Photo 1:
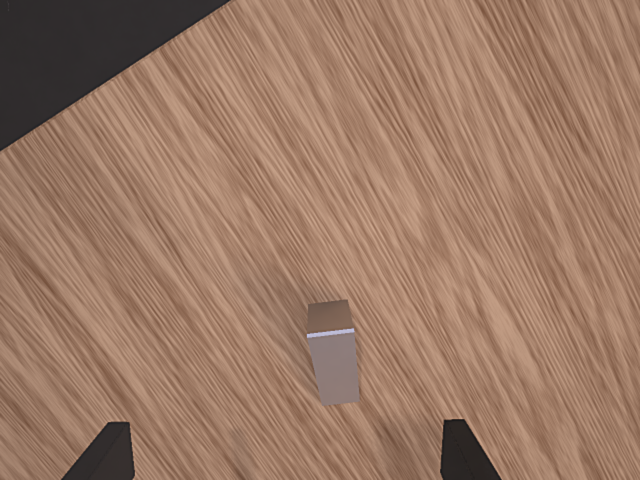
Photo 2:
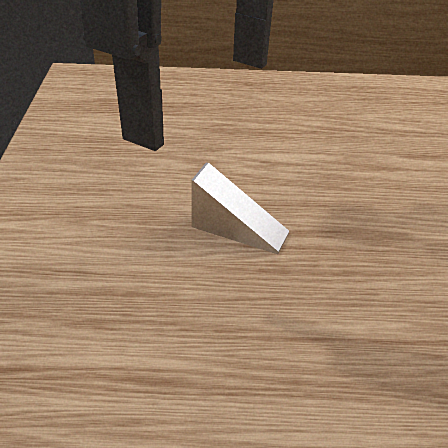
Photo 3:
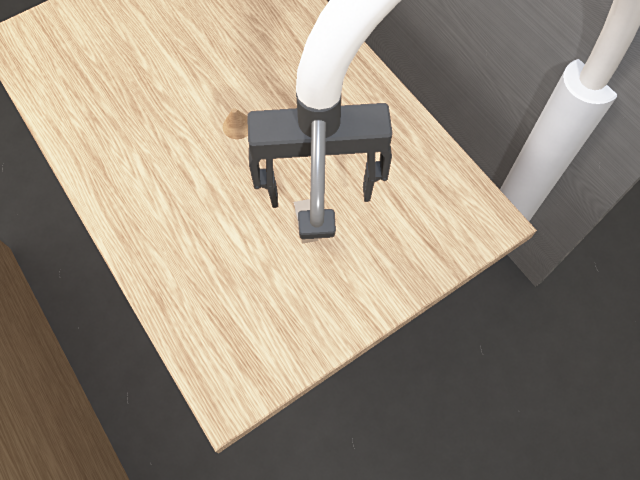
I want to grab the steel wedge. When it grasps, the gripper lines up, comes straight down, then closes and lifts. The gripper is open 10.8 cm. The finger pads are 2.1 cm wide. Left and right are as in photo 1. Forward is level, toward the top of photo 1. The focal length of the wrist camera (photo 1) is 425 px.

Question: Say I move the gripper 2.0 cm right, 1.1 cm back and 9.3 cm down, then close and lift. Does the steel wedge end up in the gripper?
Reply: Yes.

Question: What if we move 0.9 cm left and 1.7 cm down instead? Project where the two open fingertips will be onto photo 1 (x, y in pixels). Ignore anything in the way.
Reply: [128, 418] and [406, 416]

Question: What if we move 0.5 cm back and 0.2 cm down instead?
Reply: [136, 455] and [438, 453]
